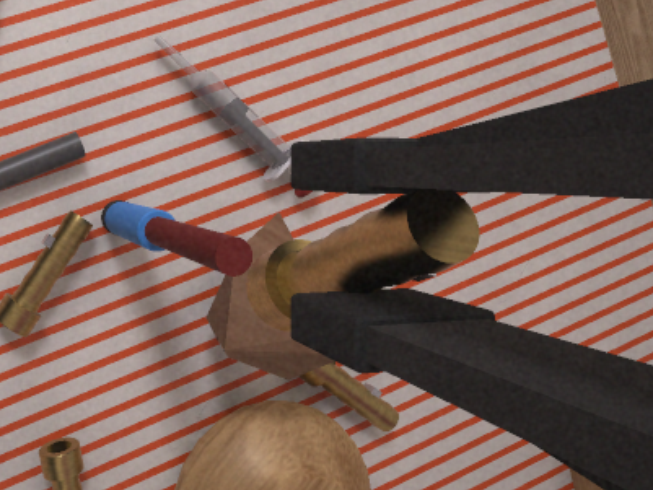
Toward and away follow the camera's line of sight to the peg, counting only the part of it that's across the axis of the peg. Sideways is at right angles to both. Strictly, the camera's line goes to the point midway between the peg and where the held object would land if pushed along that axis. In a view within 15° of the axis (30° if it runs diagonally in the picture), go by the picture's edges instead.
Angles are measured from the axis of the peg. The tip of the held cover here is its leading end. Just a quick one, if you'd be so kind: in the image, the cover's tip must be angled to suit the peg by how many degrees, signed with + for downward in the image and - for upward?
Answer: -19.1°

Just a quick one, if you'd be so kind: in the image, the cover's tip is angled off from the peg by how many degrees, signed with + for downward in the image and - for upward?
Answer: +19.1°

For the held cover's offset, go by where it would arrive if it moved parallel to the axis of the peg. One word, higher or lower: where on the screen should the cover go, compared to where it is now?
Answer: higher

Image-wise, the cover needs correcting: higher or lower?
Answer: Higher

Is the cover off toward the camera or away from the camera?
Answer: away from the camera
